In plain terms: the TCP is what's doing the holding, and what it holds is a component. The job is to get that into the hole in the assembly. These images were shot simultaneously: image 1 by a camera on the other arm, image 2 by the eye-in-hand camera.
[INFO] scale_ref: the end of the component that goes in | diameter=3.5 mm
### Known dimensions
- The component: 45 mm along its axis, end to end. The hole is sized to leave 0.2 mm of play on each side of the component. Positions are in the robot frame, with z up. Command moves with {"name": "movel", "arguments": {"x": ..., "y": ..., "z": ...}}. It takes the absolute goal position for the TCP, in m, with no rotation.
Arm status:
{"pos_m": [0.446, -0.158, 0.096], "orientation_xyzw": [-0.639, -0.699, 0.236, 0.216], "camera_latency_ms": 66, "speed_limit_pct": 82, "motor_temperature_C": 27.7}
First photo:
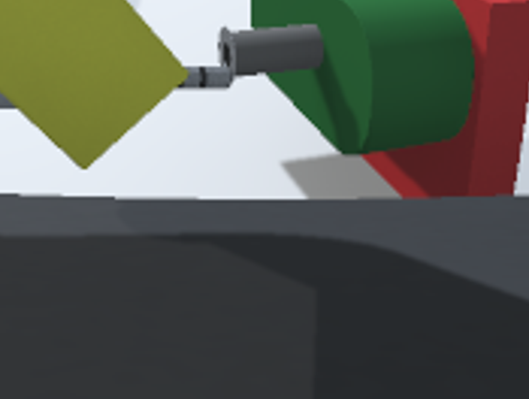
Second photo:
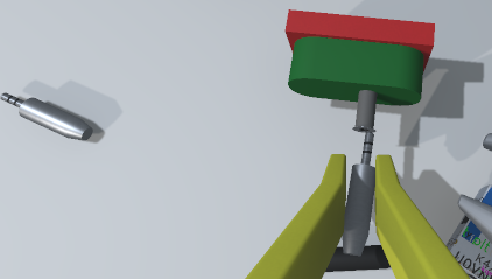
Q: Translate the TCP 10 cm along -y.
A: {"name": "movel", "arguments": {"x": 0.446, "y": -0.258, "z": 0.096}}
